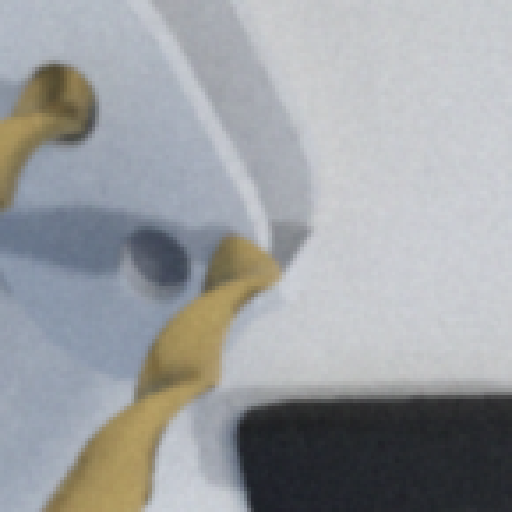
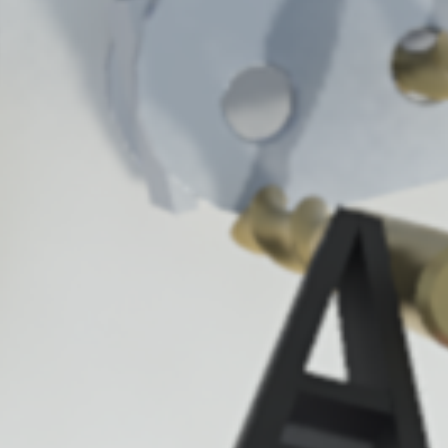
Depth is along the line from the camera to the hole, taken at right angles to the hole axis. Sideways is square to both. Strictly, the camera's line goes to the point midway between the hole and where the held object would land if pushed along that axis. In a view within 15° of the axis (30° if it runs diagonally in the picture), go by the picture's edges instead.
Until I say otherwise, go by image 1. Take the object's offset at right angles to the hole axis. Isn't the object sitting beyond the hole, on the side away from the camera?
No

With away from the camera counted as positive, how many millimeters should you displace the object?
10.2 mm

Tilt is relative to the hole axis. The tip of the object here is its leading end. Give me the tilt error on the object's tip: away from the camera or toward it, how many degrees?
Toward the camera, 2.6°

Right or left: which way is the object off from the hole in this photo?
It's off to the right.

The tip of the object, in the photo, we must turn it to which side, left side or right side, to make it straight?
right

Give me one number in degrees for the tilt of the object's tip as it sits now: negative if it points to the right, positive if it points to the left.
+1.8°

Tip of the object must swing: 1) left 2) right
2
